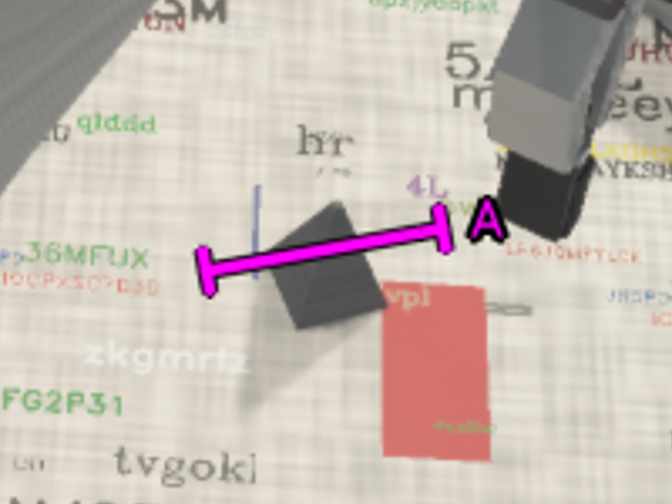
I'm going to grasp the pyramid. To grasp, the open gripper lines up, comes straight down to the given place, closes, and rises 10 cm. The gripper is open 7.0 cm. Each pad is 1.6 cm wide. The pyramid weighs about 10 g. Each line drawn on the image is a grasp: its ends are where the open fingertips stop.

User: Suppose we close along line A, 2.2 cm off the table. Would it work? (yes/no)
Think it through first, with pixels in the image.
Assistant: Open fingertips: [206, 271] and [442, 228]
Way in: clear.
The fingers overlap it by 1.5 cm from their tips.
Width at the pads: 1.2 cm
Once gripped, the pads press on it about 20° from head-on.
Weight: about 10 g
Center of mass: [328, 260], 0.1 cm horizontally from the middle of where it's gripped
The pads can hold that.
Answer: yes
